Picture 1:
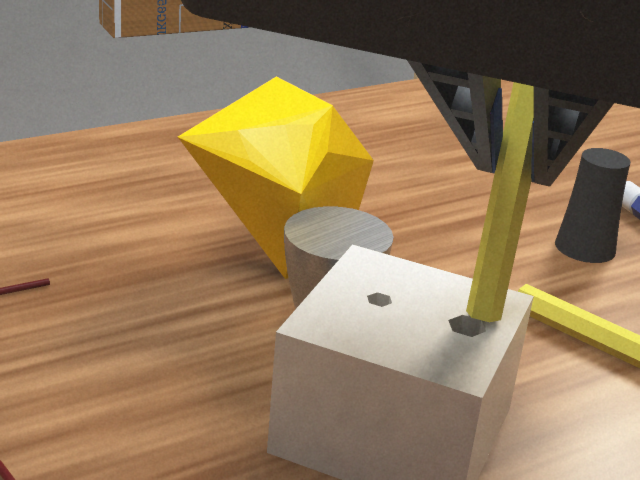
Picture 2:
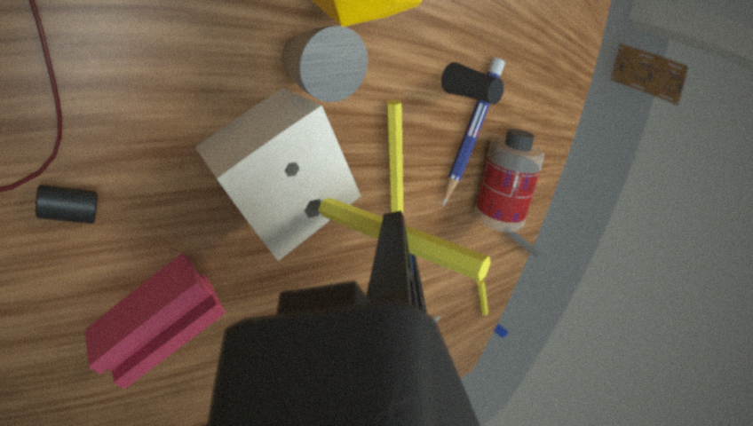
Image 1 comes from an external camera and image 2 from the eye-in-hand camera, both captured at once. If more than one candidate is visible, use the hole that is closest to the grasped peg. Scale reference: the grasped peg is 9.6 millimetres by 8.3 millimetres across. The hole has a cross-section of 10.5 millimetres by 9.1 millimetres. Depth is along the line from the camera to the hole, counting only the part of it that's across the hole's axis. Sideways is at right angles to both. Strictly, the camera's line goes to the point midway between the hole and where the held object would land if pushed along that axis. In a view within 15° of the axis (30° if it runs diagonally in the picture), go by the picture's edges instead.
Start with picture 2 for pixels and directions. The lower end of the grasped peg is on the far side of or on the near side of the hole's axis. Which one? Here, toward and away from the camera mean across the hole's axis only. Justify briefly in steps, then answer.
Picture 2: leading end at (326, 207), hole at (314, 208)
Picture 1: leading end at (483, 315), hole at (467, 325)
Let g be the gap along the axis, d the offset away from picture 2's camera, and s the offset downward in picture 2
s ≈ -4.3 mm
In picture 2 it looks 3.8 mm out along the axis: 0.65 g + 0.76 d + 0.01 s = 3.8
In picture 1 it looks 3.8 mm across the axis (right is positive): 1.0 d + 0.07 s = 3.8
Solving: g = 1.1 mm, d = 4.1 mm
=> far side

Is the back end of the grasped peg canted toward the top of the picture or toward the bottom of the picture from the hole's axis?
up

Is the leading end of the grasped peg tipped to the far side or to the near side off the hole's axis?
near side
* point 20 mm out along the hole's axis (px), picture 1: (478, 260)
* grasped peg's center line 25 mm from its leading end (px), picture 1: (502, 226)
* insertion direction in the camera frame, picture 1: [-0.08, 0.87, 0.49]
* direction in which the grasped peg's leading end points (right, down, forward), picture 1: [-0.16, 0.95, 0.27]
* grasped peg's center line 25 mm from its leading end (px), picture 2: (365, 222)
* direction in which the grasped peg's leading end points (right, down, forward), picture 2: [-0.76, -0.28, 0.59]
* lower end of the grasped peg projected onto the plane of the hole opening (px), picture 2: (324, 205)
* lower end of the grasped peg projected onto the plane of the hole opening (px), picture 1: (482, 319)
